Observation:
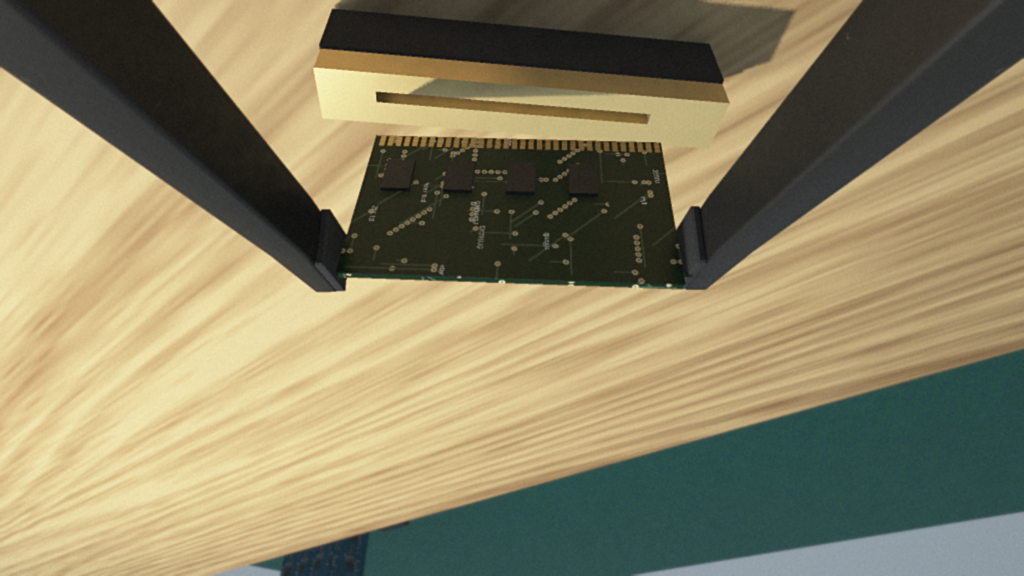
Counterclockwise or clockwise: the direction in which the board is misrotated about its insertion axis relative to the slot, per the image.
counterclockwise

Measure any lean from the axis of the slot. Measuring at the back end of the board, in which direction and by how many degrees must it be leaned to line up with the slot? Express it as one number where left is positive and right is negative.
-3°

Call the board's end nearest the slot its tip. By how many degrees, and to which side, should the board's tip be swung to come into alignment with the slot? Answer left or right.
3 degrees, left
